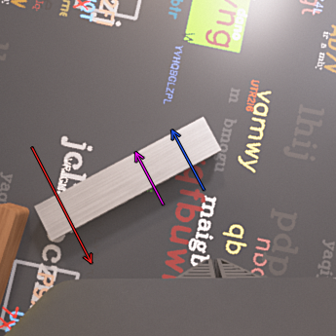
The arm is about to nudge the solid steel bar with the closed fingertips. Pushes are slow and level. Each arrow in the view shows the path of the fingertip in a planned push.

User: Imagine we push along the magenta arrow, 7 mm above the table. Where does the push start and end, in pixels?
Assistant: From (163, 204) to (135, 152)

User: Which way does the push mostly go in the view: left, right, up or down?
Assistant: up

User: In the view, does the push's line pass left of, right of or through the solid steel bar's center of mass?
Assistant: Right of it

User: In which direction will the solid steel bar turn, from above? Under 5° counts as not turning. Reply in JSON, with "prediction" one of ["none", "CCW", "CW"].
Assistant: {"prediction": "CCW"}
